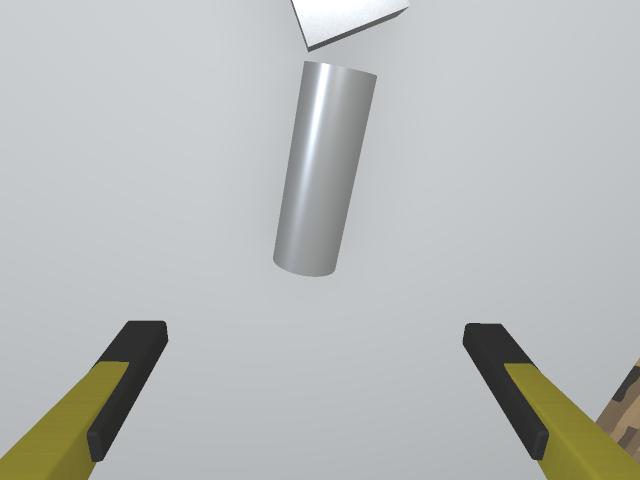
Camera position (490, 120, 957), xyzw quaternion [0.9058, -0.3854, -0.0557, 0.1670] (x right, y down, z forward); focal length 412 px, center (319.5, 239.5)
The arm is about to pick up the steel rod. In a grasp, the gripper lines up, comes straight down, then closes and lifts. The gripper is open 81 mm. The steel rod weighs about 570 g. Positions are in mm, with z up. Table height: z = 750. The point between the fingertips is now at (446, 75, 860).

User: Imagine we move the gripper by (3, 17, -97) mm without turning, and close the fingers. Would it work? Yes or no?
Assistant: Yes
